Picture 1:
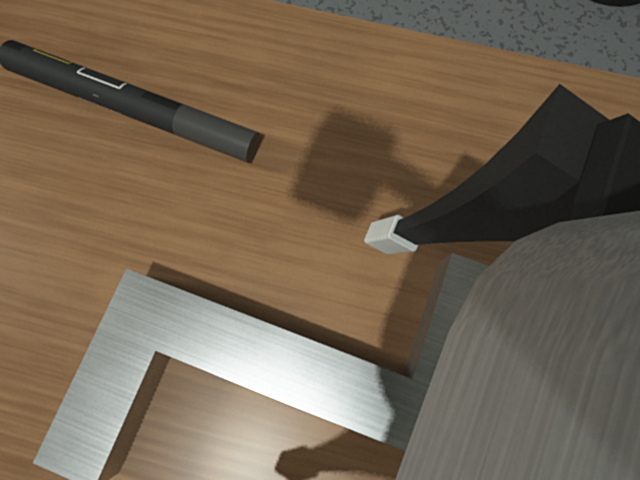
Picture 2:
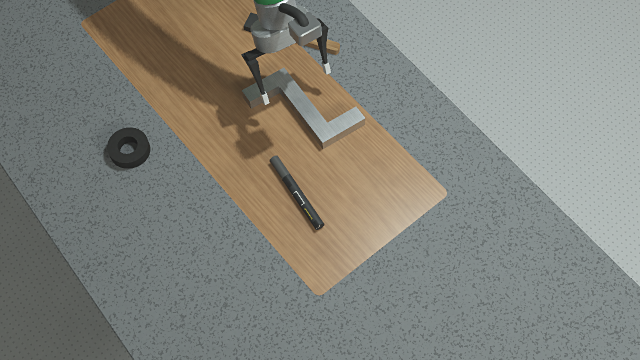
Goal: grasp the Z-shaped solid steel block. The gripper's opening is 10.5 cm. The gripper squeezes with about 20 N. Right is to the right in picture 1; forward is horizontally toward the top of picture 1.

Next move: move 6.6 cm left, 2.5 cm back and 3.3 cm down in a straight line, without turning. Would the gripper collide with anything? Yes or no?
Yes
